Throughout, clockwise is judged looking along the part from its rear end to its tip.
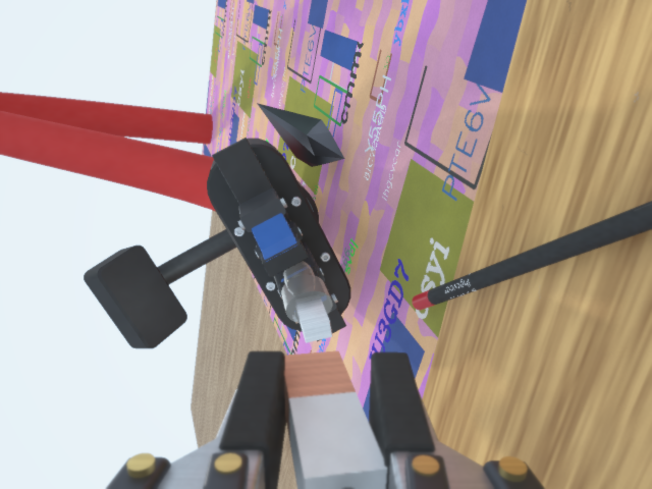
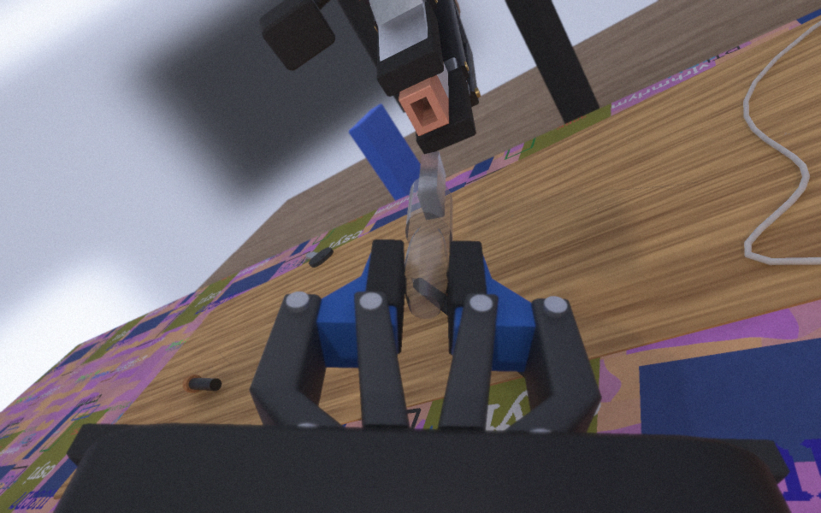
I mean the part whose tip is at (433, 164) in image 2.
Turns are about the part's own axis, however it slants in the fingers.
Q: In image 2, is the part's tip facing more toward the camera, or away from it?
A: away
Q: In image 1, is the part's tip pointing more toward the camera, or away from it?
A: toward
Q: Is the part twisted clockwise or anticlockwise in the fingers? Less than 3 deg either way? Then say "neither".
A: anticlockwise
